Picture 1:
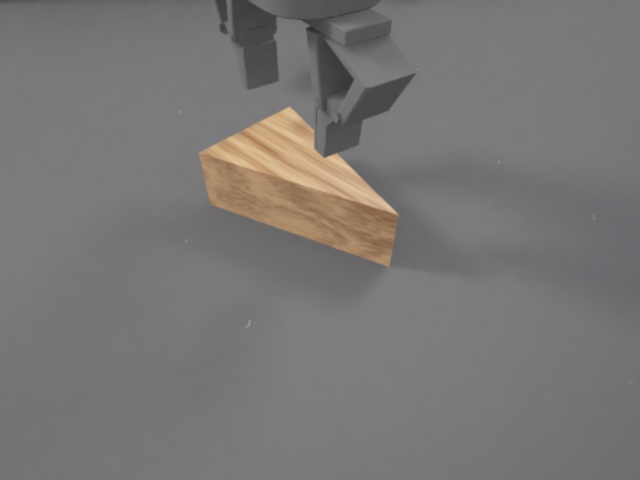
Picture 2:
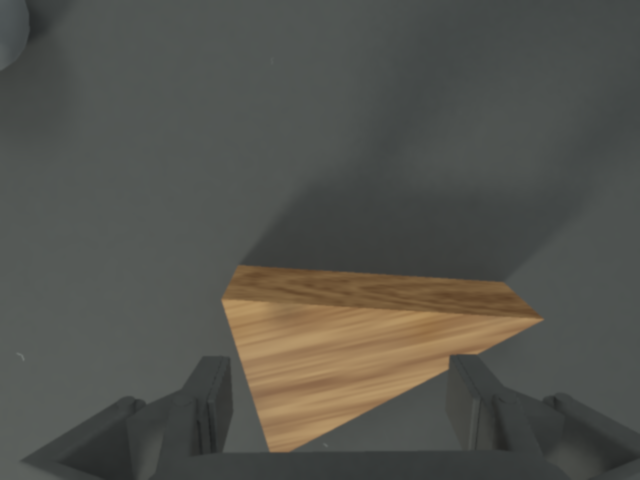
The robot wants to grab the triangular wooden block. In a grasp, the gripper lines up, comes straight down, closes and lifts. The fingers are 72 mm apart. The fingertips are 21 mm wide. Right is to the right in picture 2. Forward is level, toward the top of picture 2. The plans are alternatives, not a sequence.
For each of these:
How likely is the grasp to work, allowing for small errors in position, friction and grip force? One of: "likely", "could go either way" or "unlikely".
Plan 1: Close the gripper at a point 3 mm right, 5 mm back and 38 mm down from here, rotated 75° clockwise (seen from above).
likely
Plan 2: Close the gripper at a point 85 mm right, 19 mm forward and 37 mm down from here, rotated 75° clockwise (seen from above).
could go either way
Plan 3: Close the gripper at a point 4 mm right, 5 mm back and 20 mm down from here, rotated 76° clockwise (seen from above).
unlikely
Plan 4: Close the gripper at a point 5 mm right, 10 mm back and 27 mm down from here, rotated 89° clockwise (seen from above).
likely
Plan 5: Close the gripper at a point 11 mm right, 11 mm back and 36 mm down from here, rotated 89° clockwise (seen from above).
likely
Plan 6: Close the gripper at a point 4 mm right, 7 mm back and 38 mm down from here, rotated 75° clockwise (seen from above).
likely
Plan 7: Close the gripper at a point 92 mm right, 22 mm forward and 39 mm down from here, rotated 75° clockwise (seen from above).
unlikely
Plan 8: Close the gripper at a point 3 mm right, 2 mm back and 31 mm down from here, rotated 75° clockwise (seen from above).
likely
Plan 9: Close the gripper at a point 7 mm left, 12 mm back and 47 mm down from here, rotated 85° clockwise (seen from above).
likely
